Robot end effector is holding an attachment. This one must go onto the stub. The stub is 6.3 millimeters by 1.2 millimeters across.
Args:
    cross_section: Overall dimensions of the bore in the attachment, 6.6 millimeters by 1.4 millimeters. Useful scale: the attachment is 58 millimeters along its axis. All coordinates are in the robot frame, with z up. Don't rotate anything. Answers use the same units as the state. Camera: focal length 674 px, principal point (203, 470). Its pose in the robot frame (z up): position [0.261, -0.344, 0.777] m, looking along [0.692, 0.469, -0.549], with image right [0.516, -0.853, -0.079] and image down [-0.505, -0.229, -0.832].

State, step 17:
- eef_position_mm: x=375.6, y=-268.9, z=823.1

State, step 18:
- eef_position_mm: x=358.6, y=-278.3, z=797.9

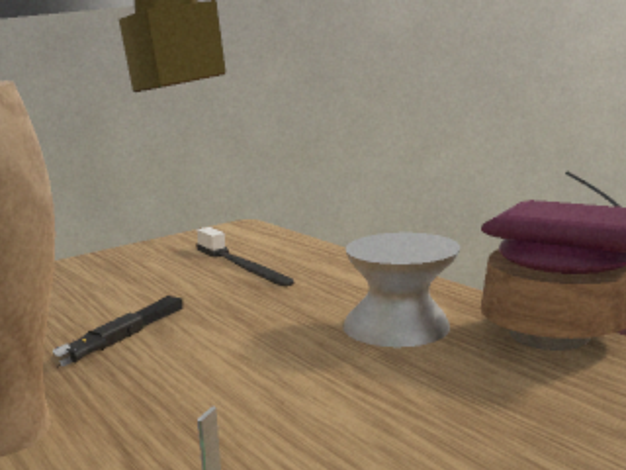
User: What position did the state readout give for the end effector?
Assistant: x=358.6, y=-278.3, z=797.9
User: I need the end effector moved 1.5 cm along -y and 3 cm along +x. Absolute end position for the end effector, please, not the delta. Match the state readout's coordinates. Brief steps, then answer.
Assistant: Now at x=358.6, y=-278.3, z=797.9
Move by x=30.0, y=-15.0, z=0.0
x: 358.6 + 30.0 = 388.6
y: -278.3 - 15.0 = -293.3
z: 797.9 + 0.0 = 797.9
Final answer: x=388.6, y=-293.3, z=797.9
